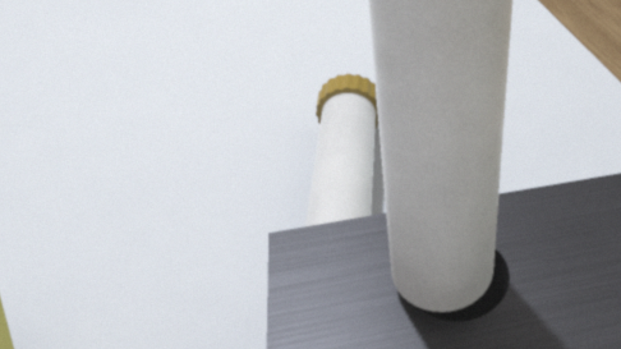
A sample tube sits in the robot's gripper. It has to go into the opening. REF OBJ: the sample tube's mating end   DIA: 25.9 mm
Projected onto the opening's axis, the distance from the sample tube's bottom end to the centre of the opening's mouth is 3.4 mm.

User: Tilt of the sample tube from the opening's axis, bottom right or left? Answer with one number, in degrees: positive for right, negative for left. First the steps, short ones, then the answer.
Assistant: Bottom at (442, 268)
50 mm back along its center line: (441, 123)
If it were straight, that would be at (436, 117)
The difference has a component of 4.9 px right
At about 4.77 px/mm, that's 4.9 / 4.77 = 1.0 mm
Its upper end leans asin(1.0 / 50) = 1° that way, so its bottom points left
=> -1

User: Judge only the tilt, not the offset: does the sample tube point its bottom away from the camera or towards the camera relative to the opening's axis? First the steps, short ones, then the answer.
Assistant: If it were straight, the sample tube would be seen about 38° from end-on
It's seen about 35° from end-on
Its upper end leans 38 - 35 = 3° towards the camera, so its bottom points away from the camera
=> Away

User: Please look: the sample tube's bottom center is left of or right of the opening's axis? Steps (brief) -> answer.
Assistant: Bottom at (442, 268), opening at (457, 275)
Gap along the axis ≈ 3.4 mm
Pushed straight in, it lands at (442, 276)
Its miss has a component of 15.1 px left
Scale that way ≈ 3.87 px/mm
Offset = 15.1 / 3.87 = 3.9 mm
=> Left

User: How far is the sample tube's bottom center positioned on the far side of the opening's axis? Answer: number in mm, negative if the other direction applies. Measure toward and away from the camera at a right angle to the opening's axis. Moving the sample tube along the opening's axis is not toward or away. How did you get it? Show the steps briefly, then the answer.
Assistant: Bottom at (442, 268), opening at (457, 275)
Gap along the axis ≈ 3.4 mm
Pushed straight in, it lands at (442, 276)
Its miss has a component of 0.4 px towards the camera
Scale that way ≈ 3.21 px/mm
Offset = 0.4 / 3.21 = 0.1 mm
=> -0.1

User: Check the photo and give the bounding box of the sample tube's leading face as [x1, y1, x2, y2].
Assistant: [396, 231, 487, 309]
